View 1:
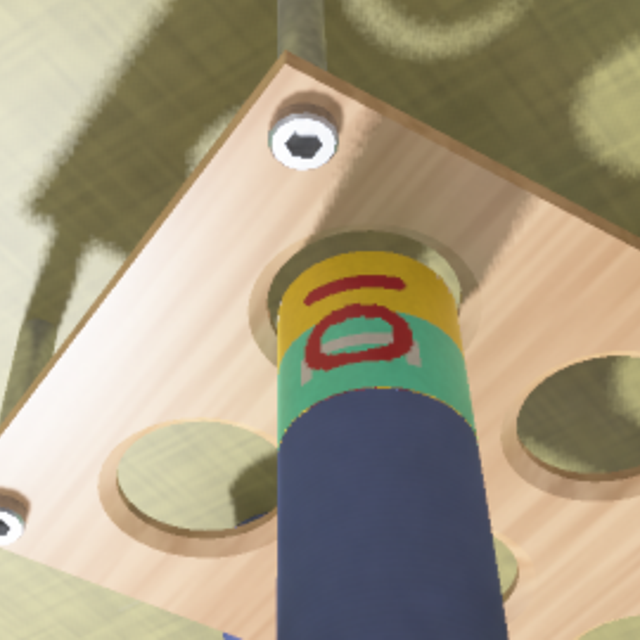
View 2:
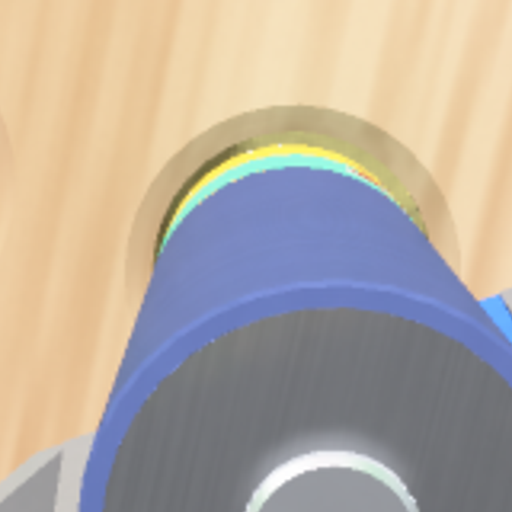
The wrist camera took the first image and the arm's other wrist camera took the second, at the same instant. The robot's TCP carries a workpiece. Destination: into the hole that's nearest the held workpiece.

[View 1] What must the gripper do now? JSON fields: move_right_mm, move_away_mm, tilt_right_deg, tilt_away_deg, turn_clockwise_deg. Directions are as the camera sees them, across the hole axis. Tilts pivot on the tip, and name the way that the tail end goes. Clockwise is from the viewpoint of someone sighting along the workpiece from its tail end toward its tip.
{"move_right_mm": -0.2, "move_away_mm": -0.2, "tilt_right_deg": 0, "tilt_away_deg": 0, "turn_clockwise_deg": 0}
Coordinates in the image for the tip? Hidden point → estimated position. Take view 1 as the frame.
[367, 315]
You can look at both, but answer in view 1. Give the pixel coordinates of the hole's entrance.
[364, 313]
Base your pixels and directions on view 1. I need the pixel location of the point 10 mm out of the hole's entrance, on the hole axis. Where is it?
[370, 388]
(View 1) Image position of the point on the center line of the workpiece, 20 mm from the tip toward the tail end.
[379, 477]
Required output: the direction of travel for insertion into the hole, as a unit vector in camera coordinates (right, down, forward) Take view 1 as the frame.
[0.00, -0.52, 0.86]
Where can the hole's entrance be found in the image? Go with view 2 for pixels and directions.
[291, 274]
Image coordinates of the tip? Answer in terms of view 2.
[287, 273]
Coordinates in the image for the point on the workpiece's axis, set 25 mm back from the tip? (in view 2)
[298, 336]
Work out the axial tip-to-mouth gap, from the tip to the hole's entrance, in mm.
0.2
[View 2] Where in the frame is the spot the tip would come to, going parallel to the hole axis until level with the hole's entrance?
[287, 273]
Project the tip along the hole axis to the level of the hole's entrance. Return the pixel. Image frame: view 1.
[367, 314]
